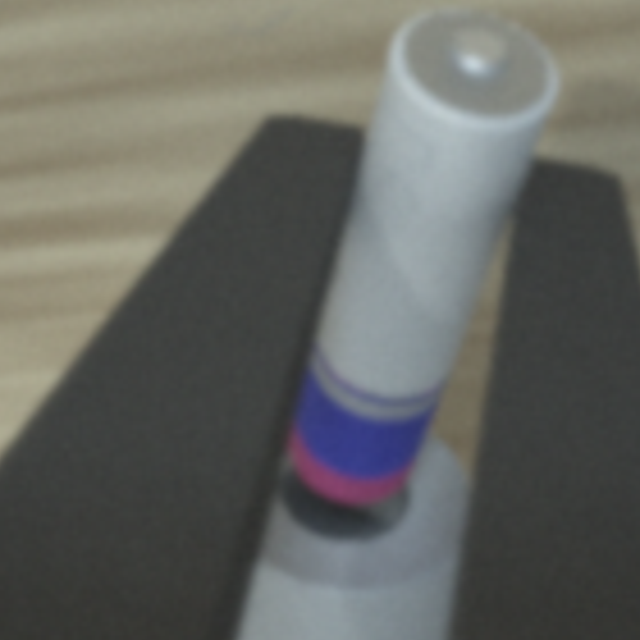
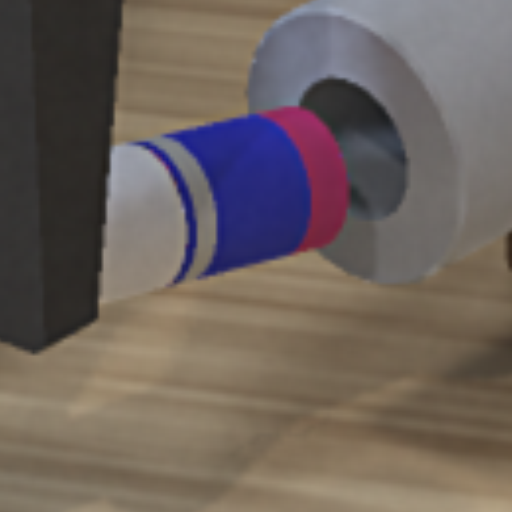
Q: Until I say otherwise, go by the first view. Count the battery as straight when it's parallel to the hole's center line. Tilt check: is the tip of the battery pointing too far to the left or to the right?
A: left
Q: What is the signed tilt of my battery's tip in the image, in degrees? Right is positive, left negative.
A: -6°
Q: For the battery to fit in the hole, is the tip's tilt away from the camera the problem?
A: Yes
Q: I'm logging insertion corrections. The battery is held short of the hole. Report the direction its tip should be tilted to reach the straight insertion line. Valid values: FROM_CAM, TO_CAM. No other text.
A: TO_CAM
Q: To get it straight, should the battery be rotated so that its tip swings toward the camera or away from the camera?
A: Toward the camera
